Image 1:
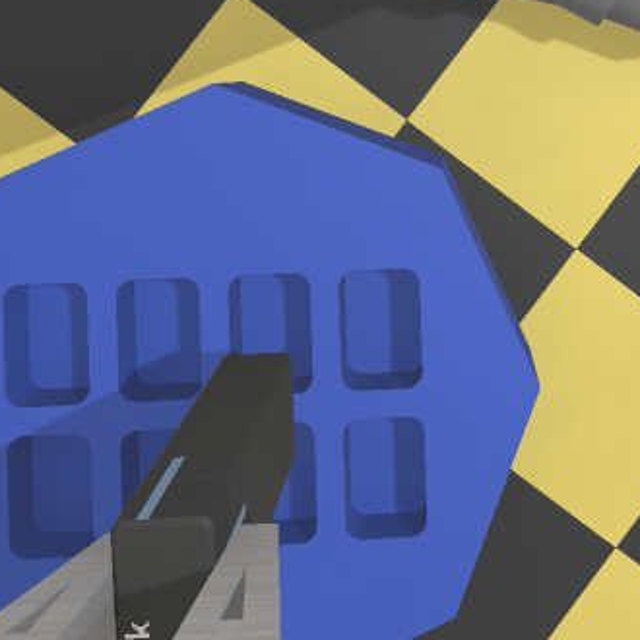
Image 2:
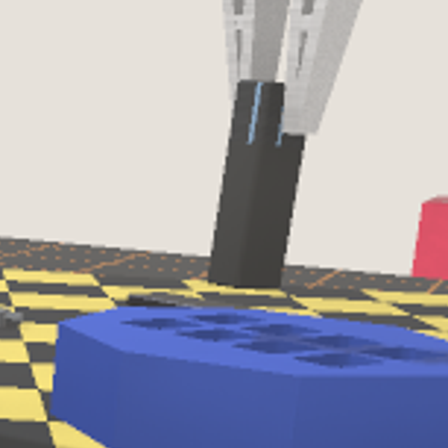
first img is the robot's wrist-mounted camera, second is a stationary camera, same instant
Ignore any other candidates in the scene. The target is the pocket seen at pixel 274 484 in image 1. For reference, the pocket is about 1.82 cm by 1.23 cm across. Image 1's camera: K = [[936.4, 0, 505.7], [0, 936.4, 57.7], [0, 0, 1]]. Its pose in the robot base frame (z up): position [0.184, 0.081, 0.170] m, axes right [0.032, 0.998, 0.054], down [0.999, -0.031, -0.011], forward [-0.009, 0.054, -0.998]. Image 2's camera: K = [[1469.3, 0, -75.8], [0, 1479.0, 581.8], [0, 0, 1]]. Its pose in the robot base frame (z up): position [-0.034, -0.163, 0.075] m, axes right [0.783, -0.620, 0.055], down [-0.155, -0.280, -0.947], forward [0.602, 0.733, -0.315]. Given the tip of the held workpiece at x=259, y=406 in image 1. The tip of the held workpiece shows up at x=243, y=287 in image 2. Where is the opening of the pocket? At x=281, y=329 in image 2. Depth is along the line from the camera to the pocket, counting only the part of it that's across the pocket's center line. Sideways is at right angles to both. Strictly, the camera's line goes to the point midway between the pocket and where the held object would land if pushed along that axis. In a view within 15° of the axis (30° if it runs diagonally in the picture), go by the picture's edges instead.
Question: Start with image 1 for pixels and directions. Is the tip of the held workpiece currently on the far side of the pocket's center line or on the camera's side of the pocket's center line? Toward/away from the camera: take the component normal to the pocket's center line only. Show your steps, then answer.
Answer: Image 1: tip at x=259, y=406, pocket at x=274, y=484
Image 2: tip at x=243, y=287, pocket at x=281, y=329
Let g be the gap along the axis, d the offset away from image 1's camera, and s the offset to the right in image 1
s ≈ -7.0 mm
In image 1 it looks -8.2 mm out along the axis: 0.43 g + 0.9 d + 0.05 s = -8.2
In image 2 it looks 8.5 mm out along the axis: 0.99 g + 0.06 d + 0.12 s = 8.5
Solving: g = 10.3 mm, d = -13.6 mm
Answer: camera's side
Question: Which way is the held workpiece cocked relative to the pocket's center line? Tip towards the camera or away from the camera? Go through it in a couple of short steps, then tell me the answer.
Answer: If it were straight, the held workpiece would be seen about 22° from end-on
It's seen about 26° from end-on
Its rear end leans 26 - 22 = 4° away from the camera, so its tip points towards the camera
Answer: towards
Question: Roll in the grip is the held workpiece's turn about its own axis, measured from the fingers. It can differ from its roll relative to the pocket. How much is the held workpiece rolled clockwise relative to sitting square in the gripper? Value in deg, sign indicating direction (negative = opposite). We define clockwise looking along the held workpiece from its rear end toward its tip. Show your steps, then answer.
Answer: Across its tip, its midline runs from x=228, y=408 to x=290, y=405
Square in the fingers, that would run from x=228, y=408 to x=290, y=405
So it's rolled about 0°
Answer: 0
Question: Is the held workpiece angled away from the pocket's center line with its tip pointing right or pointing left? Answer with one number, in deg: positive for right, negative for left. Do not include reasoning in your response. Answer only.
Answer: -2
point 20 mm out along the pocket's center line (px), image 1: x=245, y=552
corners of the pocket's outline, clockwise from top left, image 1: x=231, y=425, x=314, y=421, x=317, y=542, x=235, y=547
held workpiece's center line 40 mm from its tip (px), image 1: x=173, y=582
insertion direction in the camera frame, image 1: [-0.05, 0.01, 1.00]
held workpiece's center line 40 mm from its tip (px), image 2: x=273, y=98
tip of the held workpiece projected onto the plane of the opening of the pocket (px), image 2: x=237, y=333
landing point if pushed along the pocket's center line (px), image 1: x=273, y=382
